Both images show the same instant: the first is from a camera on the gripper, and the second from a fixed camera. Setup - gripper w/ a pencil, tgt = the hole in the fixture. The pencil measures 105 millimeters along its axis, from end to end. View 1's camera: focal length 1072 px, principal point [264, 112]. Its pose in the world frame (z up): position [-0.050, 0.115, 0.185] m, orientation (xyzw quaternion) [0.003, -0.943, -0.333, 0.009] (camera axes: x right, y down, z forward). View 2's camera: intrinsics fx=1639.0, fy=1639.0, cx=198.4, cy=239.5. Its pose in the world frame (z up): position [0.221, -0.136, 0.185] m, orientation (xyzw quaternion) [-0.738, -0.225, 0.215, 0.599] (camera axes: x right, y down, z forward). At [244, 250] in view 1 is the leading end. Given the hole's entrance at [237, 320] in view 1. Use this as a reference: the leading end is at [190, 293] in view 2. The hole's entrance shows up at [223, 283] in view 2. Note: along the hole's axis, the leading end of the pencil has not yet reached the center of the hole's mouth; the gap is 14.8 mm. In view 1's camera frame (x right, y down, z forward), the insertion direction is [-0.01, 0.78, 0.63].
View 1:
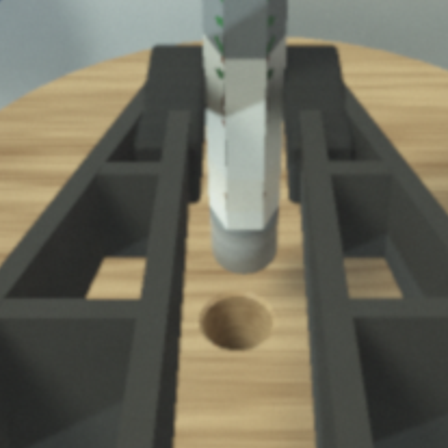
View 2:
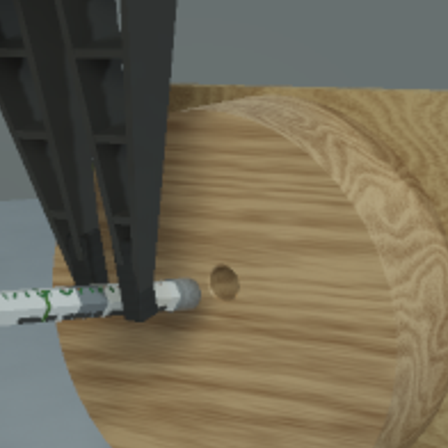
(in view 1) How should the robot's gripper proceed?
Swing the pencil's tail end 9 degrees away from the camera, pivoting on its leading end. Shift the pencil 1 mm left. Then push it straight in.
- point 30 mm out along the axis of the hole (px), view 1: [236, 167]
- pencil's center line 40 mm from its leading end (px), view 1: [244, 43]
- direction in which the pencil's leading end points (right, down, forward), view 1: [-0.01, 0.67, 0.75]
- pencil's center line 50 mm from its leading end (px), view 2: [74, 302]
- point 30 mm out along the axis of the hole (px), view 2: [159, 305]
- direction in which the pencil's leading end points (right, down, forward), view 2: [0.59, -0.02, 0.81]
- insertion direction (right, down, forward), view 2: [0.59, -0.18, 0.79]
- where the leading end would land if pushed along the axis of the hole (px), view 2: [220, 283]
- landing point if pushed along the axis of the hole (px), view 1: [244, 320]
